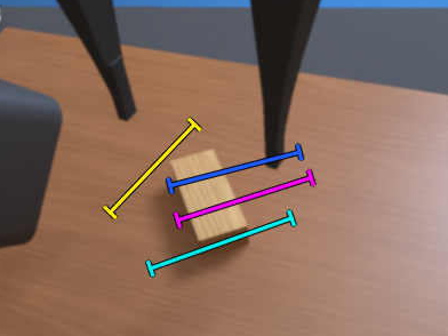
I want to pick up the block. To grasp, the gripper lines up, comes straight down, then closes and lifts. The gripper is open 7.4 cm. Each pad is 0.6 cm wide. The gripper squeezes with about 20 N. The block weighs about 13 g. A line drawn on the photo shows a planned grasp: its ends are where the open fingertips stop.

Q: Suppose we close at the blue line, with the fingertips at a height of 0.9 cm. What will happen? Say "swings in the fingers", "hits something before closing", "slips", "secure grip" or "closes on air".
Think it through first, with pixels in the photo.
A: Open fingertips: (170, 185) and (299, 152)
Way in: clear.
The fingers overlap it by 0.6 cm from their tips.
Width at the pads: 2.7 cm
Once gripped, the pads press on it about 15° from head-on.
Weight: about 13 g
Center of mass: (208, 201), 1.7 cm horizontally from the middle of where it's gripped
The pads can hold that.
Answer: secure grip
